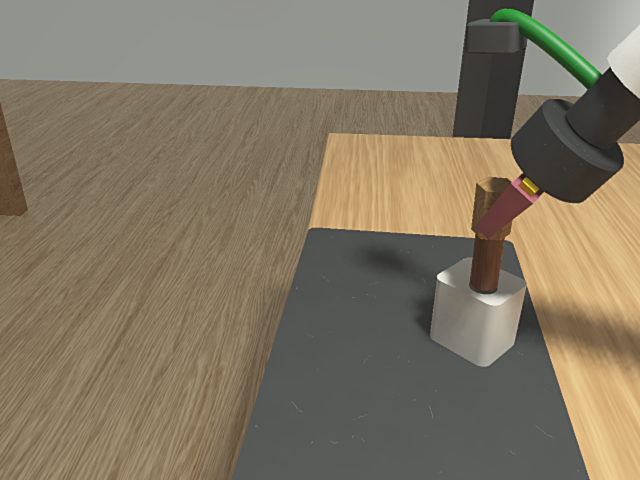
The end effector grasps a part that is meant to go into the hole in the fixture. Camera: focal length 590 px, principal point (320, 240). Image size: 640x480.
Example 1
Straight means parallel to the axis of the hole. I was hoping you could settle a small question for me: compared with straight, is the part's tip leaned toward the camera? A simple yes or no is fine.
No
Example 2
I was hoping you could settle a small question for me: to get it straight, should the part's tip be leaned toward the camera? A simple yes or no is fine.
Yes
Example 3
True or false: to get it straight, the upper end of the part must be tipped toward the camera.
False
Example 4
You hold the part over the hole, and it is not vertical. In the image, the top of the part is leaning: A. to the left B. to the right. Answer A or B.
A
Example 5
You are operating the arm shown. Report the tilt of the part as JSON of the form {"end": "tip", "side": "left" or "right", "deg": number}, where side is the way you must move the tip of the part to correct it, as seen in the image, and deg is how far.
{"end": "tip", "side": "left", "deg": 2}
